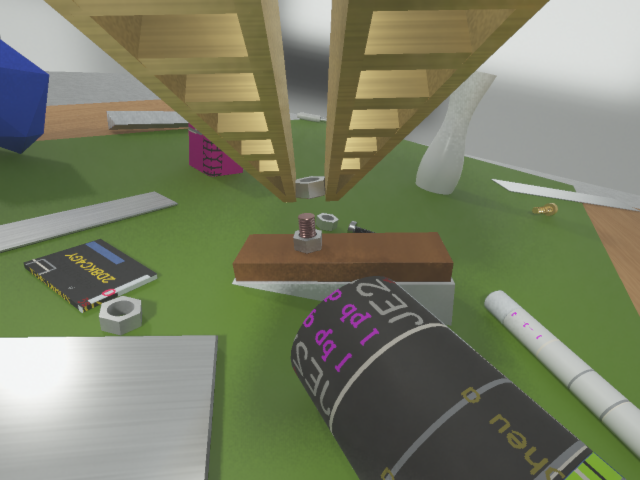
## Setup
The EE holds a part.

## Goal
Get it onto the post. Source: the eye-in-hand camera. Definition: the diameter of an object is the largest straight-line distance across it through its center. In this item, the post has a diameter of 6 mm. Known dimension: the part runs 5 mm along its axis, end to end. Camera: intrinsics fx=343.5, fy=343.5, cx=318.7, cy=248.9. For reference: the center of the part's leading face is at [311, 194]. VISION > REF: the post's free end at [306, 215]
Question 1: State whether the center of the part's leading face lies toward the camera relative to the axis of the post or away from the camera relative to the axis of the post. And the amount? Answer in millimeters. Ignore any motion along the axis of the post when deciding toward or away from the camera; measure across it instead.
1 mm toward

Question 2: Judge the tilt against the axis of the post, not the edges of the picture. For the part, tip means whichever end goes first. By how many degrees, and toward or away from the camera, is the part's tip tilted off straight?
5 degrees, toward the camera.

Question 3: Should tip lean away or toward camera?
away
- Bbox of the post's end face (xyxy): [298, 212, 314, 219]
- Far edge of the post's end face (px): [306, 212]
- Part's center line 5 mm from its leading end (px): [309, 180]
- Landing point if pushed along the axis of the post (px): [312, 216]
